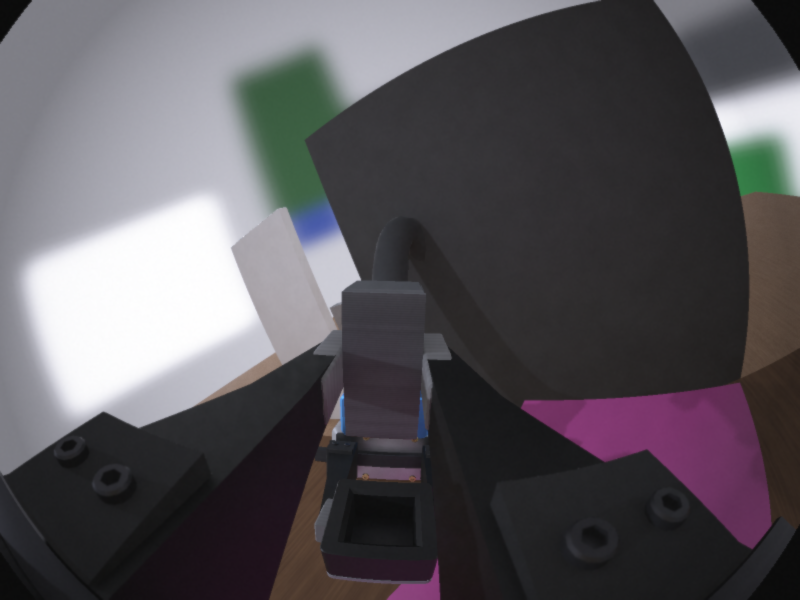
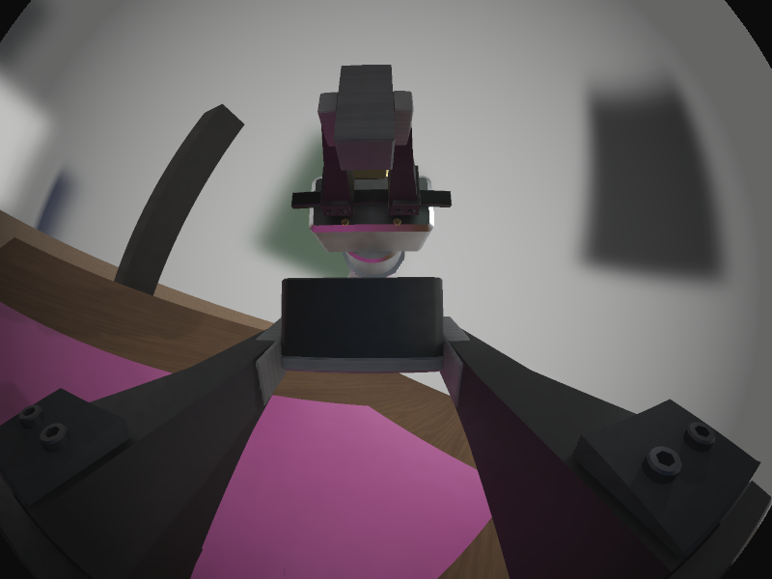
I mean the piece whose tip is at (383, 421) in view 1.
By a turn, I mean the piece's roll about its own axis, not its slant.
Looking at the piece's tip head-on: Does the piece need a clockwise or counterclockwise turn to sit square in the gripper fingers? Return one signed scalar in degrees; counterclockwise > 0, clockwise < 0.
0
